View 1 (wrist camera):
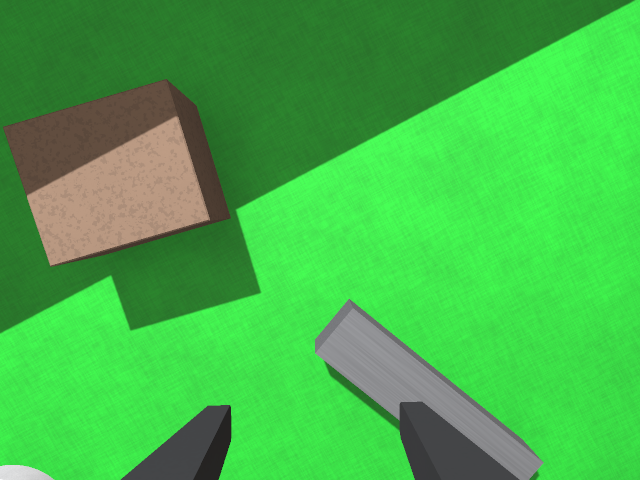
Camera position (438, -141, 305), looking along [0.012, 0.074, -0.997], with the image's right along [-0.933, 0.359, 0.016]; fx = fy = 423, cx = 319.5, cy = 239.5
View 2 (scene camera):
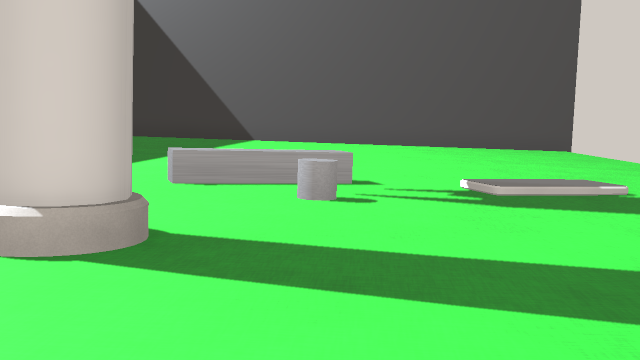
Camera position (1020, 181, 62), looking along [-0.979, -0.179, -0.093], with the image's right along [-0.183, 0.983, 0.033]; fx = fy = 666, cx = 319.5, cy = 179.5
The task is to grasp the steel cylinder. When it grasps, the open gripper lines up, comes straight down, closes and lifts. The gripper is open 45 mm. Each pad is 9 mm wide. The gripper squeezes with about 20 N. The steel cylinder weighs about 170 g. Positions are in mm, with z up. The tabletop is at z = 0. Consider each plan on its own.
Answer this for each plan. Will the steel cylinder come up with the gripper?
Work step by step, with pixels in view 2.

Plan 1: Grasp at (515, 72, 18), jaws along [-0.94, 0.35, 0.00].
Open fingertips: (282, 175) and (314, 172)
Their height above the table: 18 mm
Way in: clear.
The fingers overlap it by 12 mm from their tips.
They meet a corner or a slope.
That's too steep for friction to hold.
Answer: No.

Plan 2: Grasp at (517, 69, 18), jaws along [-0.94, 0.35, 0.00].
Open fingertips: (278, 175) and (310, 172)
Their height above the table: 18 mm
Way in: clear.
The fingers overlap it by 11 mm from their tips.
They only catch its edge, so the first finger pushes it aside.
Answer: No.

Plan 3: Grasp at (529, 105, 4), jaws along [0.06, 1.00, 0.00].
Open fingertips: (308, 193) and (367, 196)
Their height above the table: 4 mm
Way in: a finger hits the steel cylinder at (305, 160).
Answer: No.

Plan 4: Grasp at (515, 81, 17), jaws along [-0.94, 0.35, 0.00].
Open fingertips: (295, 177) and (325, 173)
Their height above the table: 17 mm
Way in: clear.
The fingers overlap it by 13 mm from their tips.
Width at the pads: 29 mm
Once gripped, the pads press on it head-on.
Weight: about 170 g
Center of mass: (317, 179), 6 mm horizontally from the middle of where it's gripped
The pads can hold that.
Answer: Yes.

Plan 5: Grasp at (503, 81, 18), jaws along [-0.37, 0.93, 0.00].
Open fingertips: (285, 172) and (340, 173)
Their height above the table: 18 mm
Way in: clear.
The fingers overlap it by 12 mm from their tips.
They meet a corner or a slope.
That's too steep for friction to hold.
Answer: No.
